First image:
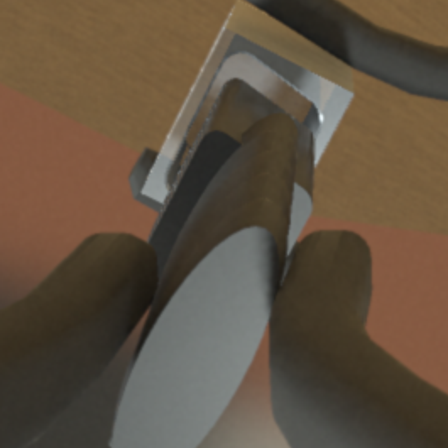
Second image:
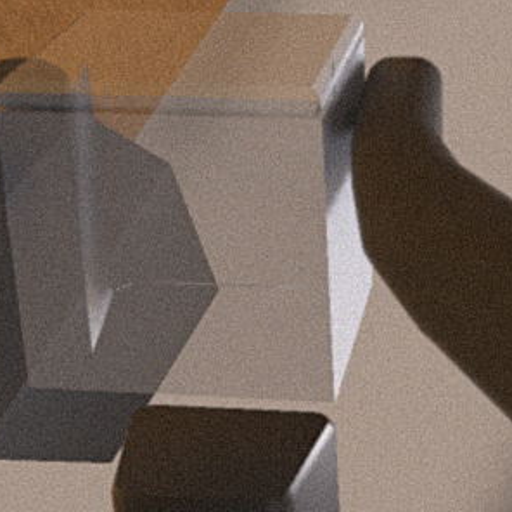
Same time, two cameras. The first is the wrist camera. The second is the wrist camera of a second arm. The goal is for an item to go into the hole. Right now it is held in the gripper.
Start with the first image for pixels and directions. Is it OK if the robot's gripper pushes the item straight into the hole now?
Yes. It's lined up and straight, so slide it straight in.
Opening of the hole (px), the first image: (247, 143)
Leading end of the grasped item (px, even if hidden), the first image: (243, 165)
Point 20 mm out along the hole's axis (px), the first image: (236, 188)
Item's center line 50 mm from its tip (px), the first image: (200, 335)
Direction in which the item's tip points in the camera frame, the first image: [-0.08, -0.29, 0.95]
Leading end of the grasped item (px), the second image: (216, 450)
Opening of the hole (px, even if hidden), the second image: (212, 331)
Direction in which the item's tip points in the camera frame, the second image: [-0.02, -0.95, -0.31]
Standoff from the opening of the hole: 11.8 mm
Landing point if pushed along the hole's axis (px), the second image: (206, 331)
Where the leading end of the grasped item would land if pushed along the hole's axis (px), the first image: (249, 140)
